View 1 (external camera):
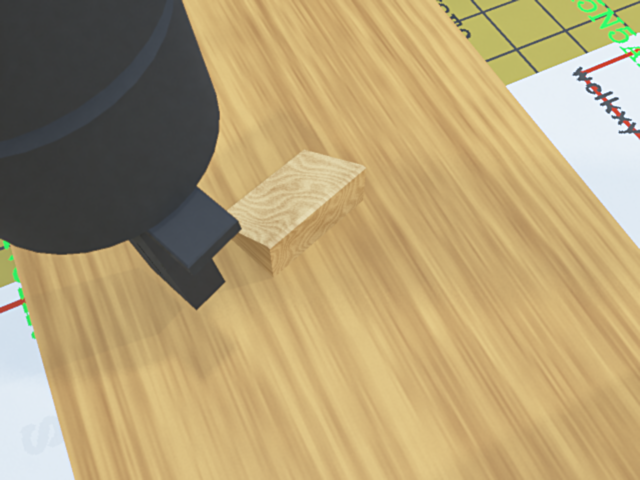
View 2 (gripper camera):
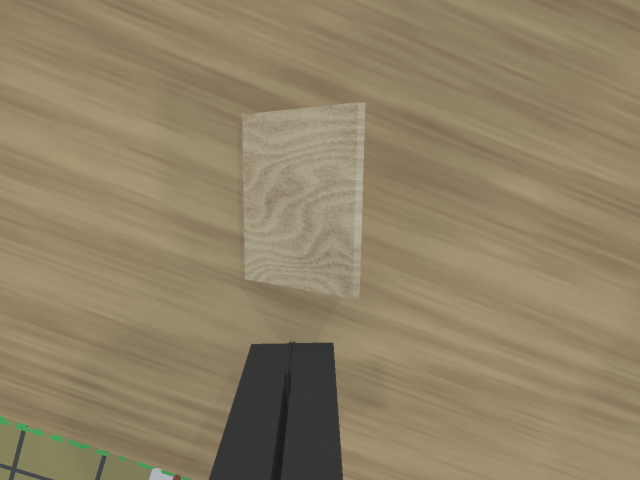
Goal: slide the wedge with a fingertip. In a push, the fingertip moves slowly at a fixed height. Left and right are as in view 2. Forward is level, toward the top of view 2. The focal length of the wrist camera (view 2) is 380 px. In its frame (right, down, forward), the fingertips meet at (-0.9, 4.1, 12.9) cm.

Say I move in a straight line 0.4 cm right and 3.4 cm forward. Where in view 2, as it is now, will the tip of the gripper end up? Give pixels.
(305, 264)

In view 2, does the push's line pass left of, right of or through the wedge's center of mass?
Through it

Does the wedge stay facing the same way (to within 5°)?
Yes.
